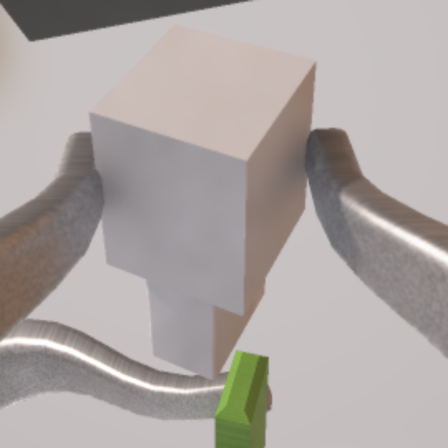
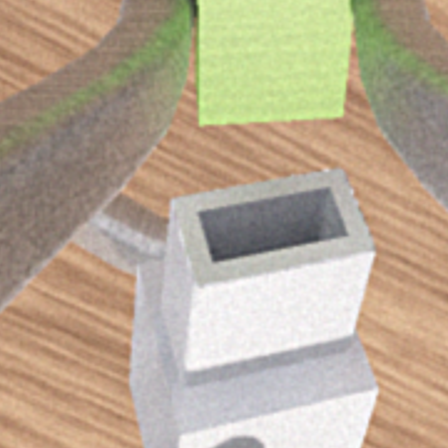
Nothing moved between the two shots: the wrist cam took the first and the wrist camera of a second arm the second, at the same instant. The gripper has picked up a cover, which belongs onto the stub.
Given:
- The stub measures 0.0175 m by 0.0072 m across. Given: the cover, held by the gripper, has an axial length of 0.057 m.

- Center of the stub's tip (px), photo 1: [243, 380]
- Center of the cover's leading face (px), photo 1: [210, 322]
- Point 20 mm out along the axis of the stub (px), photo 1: [244, 310]
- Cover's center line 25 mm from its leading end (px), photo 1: [208, 232]
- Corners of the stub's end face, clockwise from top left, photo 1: [242, 352], [259, 355], [243, 409], [226, 405]
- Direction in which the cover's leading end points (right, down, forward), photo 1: [0.02, 0.80, 0.60]
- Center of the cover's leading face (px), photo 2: [273, 223]
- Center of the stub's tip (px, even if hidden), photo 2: [267, 108]
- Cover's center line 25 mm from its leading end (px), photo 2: [253, 329]
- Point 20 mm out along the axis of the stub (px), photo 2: [262, 206]
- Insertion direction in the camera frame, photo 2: [0.03, -0.76, -0.65]
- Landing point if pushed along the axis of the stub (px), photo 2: [277, 152]
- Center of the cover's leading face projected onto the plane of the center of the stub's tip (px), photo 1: [210, 371]

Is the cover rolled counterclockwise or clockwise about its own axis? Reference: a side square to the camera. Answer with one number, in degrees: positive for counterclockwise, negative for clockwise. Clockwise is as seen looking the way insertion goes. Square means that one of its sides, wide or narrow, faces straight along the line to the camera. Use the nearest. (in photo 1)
-26.8

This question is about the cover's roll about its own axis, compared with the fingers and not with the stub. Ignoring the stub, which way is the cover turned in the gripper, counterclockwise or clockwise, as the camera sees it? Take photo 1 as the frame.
It's turned clockwise in the gripper.

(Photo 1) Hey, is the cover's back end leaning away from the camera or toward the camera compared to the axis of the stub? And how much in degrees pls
4.2 deg toward

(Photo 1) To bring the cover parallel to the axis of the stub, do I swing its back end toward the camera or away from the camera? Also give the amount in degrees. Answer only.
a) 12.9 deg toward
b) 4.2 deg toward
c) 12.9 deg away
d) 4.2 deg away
d

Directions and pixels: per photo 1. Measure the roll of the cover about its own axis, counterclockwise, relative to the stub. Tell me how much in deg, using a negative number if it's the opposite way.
-11.1

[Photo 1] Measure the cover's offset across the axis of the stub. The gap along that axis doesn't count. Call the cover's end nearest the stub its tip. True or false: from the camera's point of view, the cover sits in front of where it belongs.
False

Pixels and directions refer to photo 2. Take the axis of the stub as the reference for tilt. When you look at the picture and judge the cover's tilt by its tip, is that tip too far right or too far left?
The tip is too far right.

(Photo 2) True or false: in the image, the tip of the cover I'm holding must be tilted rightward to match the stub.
False

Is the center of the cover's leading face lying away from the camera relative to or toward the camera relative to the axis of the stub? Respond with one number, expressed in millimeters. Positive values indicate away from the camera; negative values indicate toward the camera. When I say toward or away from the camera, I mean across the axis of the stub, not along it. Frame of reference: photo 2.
-7
